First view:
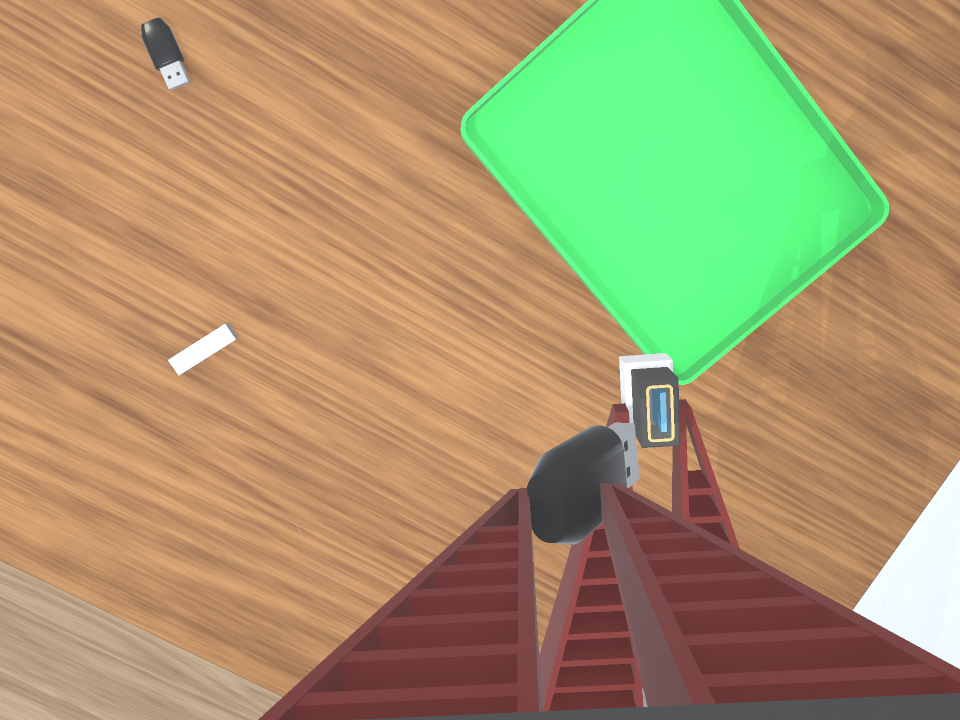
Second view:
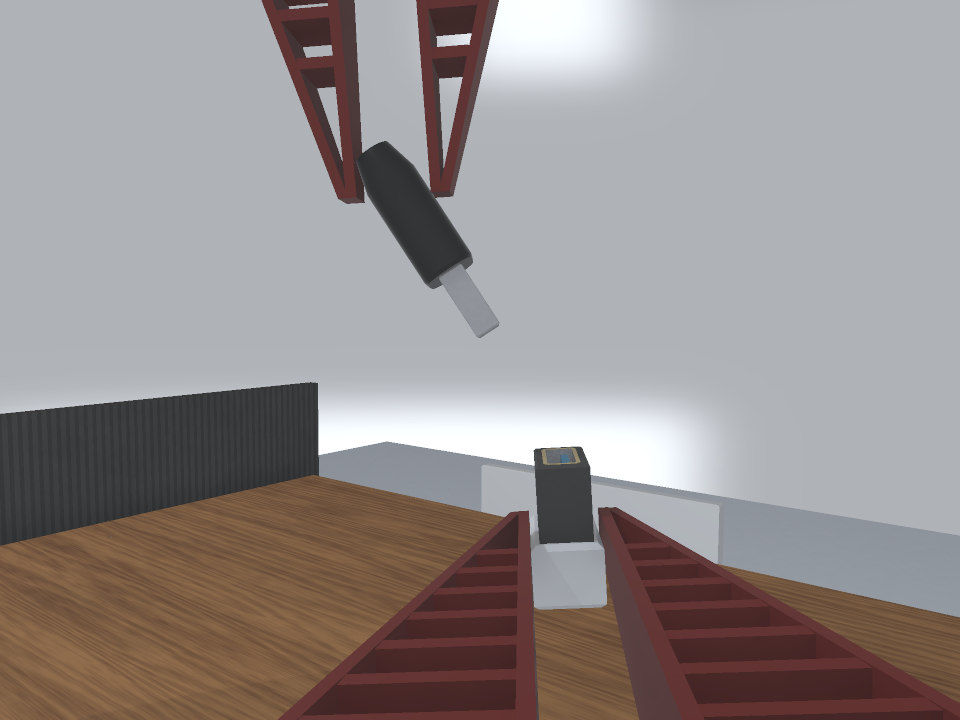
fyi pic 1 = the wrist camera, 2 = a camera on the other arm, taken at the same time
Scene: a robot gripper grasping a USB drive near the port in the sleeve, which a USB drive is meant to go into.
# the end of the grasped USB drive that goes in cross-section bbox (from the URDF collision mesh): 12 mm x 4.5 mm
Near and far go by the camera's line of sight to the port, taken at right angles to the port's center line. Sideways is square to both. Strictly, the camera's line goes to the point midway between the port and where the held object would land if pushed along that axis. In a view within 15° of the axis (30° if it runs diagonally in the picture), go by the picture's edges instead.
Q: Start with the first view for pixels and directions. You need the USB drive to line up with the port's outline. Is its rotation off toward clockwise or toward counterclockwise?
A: It's off toward counterclockwise.
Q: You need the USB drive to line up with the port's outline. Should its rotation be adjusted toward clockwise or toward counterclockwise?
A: It should be adjusted toward clockwise.
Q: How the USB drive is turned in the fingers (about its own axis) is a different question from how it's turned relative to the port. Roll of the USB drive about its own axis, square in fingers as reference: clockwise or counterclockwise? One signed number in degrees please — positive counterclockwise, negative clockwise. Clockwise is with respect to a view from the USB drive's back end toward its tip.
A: 2.3
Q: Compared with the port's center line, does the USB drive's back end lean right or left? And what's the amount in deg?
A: left, 25.3°
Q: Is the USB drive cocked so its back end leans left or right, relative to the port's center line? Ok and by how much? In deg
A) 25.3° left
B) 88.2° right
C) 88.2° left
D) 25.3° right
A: A
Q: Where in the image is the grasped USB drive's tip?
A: [627, 450]
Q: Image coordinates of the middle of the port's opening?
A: [660, 413]
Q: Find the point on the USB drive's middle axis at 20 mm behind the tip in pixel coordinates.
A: [586, 480]
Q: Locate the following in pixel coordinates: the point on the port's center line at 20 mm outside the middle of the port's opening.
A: [678, 438]
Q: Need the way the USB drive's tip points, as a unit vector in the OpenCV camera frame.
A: [0.54, -0.17, 0.83]
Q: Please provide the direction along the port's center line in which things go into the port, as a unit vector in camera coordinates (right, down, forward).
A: [0.04, -0.19, 0.98]
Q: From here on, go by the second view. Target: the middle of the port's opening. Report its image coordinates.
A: [560, 455]
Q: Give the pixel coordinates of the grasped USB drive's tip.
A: [489, 331]
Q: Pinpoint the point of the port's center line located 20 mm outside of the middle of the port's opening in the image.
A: [553, 342]
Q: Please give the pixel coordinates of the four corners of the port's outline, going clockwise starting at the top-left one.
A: [545, 449], [571, 448], [576, 462], [547, 464]
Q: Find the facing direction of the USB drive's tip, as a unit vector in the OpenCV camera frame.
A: [0.55, 0.84, 0.00]
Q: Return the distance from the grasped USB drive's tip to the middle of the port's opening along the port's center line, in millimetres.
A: 22.7 mm
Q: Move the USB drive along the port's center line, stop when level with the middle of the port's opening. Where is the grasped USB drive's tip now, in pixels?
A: [496, 460]
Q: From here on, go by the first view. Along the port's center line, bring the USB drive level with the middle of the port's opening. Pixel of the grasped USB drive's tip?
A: [613, 421]
